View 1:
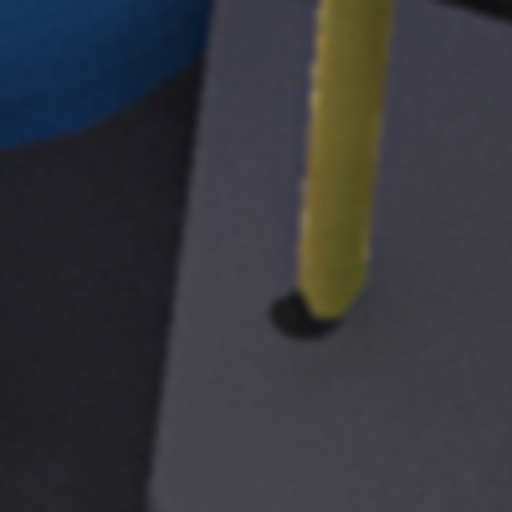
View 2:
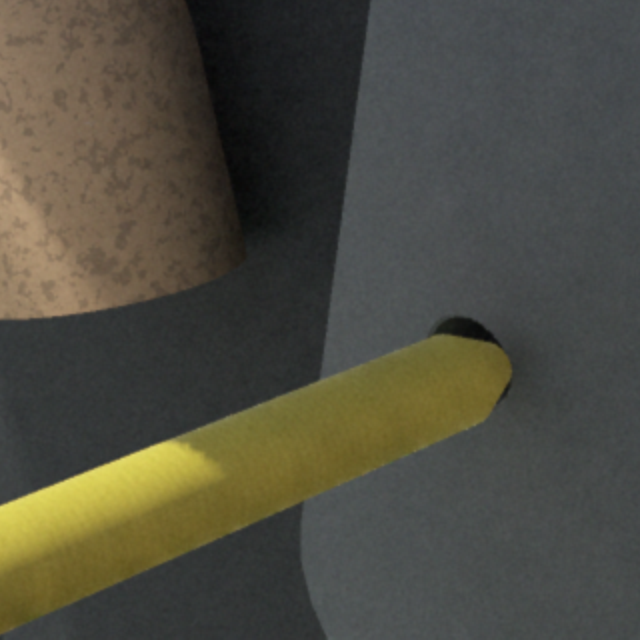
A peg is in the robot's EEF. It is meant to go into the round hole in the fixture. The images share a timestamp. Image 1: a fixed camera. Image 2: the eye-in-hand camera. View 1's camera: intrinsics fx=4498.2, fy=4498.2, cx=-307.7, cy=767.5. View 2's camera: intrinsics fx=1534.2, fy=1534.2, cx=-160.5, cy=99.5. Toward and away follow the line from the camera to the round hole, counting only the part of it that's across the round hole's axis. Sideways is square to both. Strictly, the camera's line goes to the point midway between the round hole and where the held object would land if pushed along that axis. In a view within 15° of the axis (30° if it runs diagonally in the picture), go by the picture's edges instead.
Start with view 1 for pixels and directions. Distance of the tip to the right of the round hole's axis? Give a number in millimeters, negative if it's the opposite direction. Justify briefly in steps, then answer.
Tip at (328, 306), round hole at (306, 314)
Gap along the axis ≈ 0.2 mm
Pushed straight in, it lands at (328, 308)
Its miss has a component of 21.2 px to the right
Scale that way ≈ 13.41 px/mm
Offset = 21.2 / 13.41 = 1.6 mm
Final answer: 1.6
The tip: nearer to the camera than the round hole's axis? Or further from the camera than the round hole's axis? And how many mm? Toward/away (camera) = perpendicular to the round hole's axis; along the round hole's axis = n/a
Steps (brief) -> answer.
View 1: tip at (328, 306), round hole at (306, 314)
View 2: tip at (491, 364), round hole at (467, 363)
Let g be the gap along the axis, d the offset away from view 1's camera, and s the offset to the right in view 1
s ≈ 1.6 mm
In view 1 it looks 0.7 mm out along the axis: 0.7 g + 0.71 d = 0.7
In view 2 it looks -1.1 mm out along the axis: 0.7 g - 0.51 d - 0.5 s = -1.1
Solving: g = 0.2 mm, d = 0.8 mm
Final answer: Further, 0.8 mm
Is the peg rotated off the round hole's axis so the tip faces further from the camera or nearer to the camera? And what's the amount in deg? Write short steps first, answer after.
If it were straight, the peg would be seen about 45° from end-on
It's seen about 45° from end-on
Its tail end leans 45 - 45 = 0°
Final answer: 0°
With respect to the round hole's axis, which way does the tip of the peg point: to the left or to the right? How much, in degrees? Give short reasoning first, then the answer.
Tip at (328, 306)
20 mm back along its center line: (347, 109)
If it were straight, that would be at (348, 109)
The difference has a component of 1.3 px to the left
At about 14.06 px/mm, that's 1.3 / 14.06 = 0.1 mm
Its tail end leans asin(0.1 / 20) = 0° that way
Final answer: 0°
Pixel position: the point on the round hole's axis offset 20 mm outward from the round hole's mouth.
(325, 117)
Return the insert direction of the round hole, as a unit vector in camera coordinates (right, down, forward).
[0.04, 0.63, 0.78]
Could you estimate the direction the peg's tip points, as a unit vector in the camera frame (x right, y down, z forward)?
[0.04, 0.63, 0.78]
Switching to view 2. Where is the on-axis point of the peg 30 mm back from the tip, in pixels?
(50, 548)
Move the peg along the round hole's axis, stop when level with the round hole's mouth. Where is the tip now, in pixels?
(493, 363)
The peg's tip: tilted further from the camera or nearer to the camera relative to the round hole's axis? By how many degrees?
0°
